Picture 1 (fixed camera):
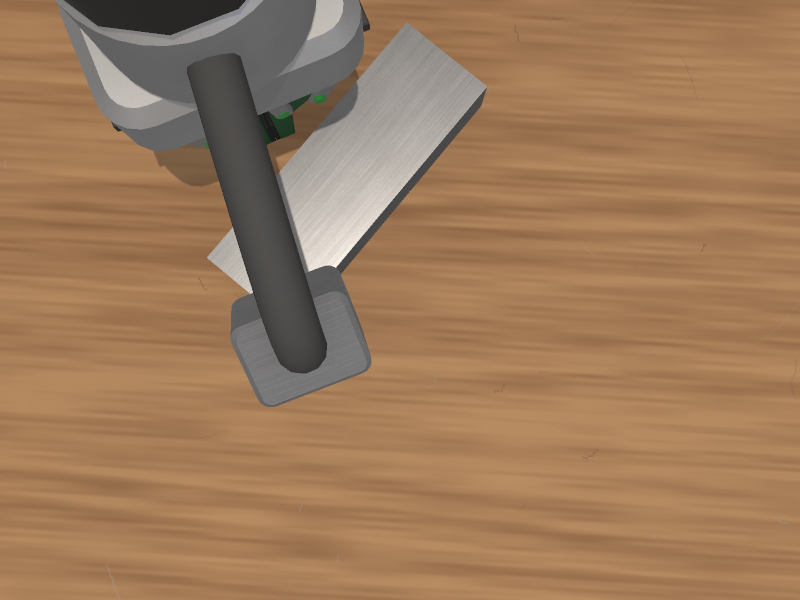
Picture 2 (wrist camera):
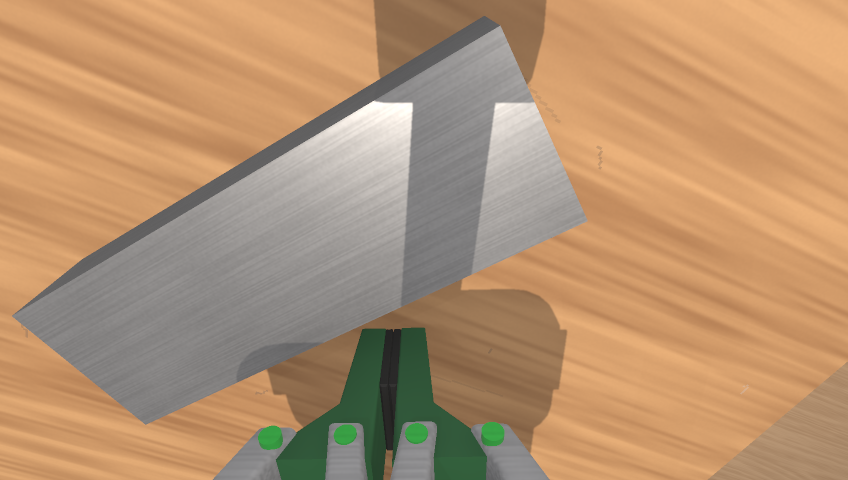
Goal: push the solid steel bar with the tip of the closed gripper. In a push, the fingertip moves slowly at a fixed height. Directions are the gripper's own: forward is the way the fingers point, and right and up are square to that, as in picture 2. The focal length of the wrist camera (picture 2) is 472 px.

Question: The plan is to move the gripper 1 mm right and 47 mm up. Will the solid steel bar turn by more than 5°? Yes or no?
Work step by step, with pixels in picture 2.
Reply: The push goes from [396, 360] to [386, 206].
In picture 2, it goes mostly up.
The center of mass is at [296, 243].
The push's line passes right of the center of mass.
Pushing up, right of the center of mass, turns it counterclockwise.
Answer: Yes

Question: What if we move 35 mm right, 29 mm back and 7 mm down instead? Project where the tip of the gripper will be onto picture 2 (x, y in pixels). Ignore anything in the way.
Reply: [541, 468]

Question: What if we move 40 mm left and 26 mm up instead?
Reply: [235, 288]

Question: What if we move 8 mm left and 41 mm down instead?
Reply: [379, 457]
